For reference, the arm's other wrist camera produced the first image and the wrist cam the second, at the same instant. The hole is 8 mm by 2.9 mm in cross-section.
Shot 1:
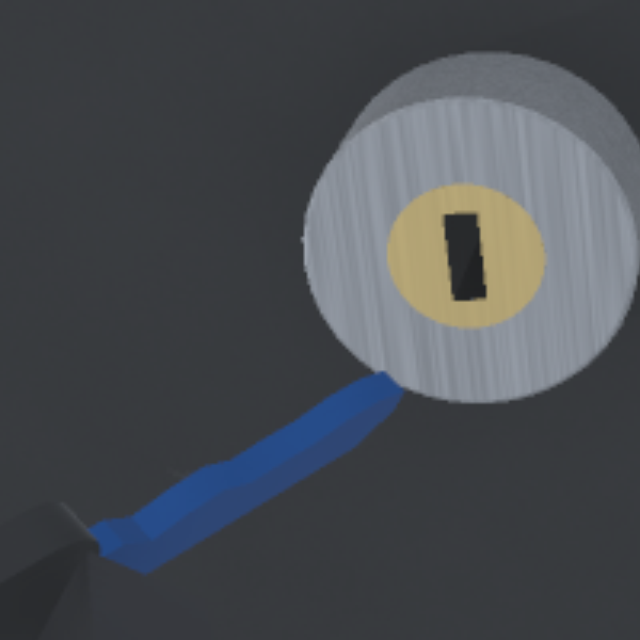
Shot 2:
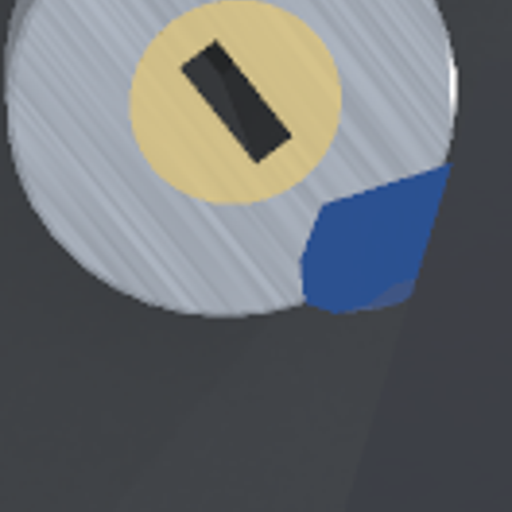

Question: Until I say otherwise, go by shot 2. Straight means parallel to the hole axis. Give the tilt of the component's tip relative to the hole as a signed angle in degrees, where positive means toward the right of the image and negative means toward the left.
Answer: -24°

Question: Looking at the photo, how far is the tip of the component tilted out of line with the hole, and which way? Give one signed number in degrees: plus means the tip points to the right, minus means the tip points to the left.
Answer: -24°

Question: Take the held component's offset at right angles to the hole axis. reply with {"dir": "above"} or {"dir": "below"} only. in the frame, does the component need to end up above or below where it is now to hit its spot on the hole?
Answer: {"dir": "above"}

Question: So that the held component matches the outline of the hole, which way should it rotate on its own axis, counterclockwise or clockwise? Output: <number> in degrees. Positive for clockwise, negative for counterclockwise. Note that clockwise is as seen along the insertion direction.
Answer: -36

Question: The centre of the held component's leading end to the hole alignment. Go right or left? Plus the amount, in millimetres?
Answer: 1.6 mm left

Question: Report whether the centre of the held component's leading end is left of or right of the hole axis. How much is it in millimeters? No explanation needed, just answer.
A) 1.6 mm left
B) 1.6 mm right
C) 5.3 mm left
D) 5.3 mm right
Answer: B

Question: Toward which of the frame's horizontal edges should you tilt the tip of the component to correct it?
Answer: Toward the top edge

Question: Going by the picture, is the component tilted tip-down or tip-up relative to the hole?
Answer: tip-down
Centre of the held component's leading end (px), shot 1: (389, 389)
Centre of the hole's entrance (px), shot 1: (465, 256)
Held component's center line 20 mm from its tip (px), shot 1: (183, 513)
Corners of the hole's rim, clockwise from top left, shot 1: (442, 214), (477, 211), (487, 299), (452, 300)
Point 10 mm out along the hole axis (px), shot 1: (445, 302)
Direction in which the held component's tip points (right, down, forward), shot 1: [0.79, -0.41, 0.46]
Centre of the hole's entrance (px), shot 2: (236, 102)
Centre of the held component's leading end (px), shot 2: (319, 280)
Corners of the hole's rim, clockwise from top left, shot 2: (178, 67), (216, 39), (293, 136), (256, 164)
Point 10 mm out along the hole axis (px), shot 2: (249, 134)
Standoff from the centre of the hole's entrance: 33.8 mm
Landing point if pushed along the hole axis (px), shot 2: (263, 145)
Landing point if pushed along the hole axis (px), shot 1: (465, 220)
